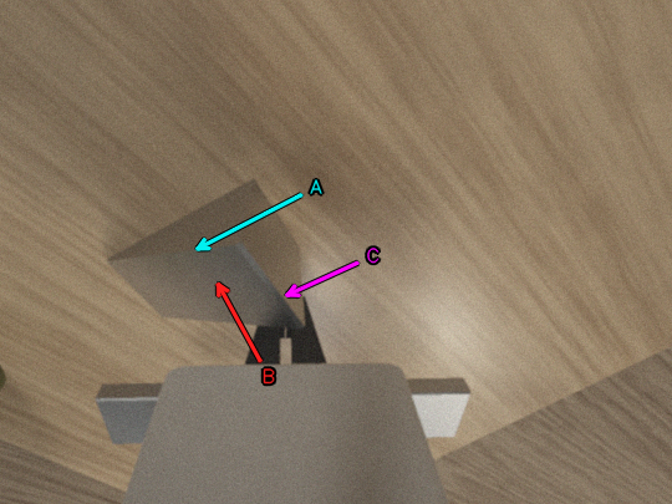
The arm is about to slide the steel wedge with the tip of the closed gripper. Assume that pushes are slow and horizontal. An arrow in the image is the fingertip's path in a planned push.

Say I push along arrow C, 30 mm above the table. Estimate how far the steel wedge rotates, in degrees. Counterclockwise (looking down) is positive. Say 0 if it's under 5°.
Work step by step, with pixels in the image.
The push goes from [357, 263] to [287, 294].
In the image, it goes mostly left.
The center of mass is at [219, 263]. Projected to the push's height, it's at [213, 284].
The push's line passes below the center of mass.
Pushing left, below the center of mass, turns it clockwise.
Answer: -16
